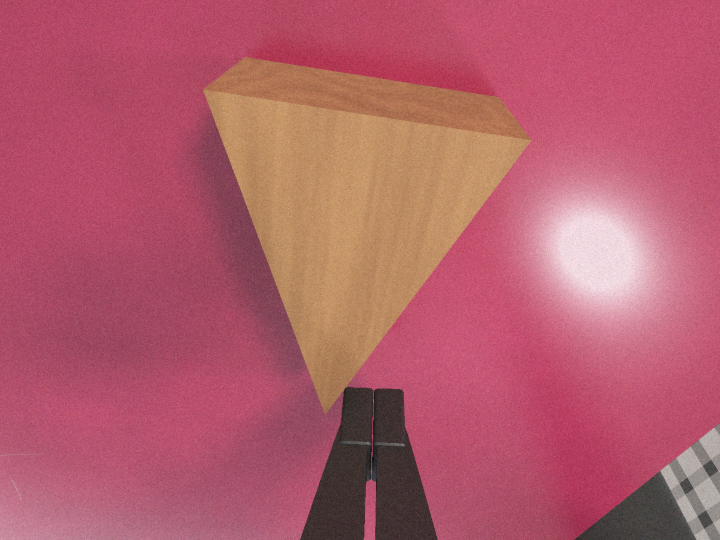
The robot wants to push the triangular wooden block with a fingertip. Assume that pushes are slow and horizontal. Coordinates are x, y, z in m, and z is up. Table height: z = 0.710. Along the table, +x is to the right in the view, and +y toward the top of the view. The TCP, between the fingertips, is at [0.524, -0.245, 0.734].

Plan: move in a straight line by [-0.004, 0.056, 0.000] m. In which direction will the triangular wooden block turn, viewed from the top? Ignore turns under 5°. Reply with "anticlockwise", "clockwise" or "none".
clockwise

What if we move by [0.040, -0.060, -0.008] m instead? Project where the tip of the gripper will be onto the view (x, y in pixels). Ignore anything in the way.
[467, 488]

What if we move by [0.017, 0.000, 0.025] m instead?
[431, 482]
